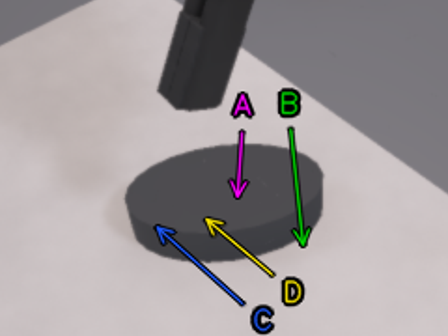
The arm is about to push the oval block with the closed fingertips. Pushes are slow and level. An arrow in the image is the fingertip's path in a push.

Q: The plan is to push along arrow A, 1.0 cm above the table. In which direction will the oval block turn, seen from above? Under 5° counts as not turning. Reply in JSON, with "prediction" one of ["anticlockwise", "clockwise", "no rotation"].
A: {"prediction": "clockwise"}

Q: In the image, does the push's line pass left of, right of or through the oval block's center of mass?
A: Right of it

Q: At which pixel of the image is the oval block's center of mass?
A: [226, 201]

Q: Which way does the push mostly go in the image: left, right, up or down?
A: down

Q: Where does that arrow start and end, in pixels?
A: From [242, 132] to [237, 196]
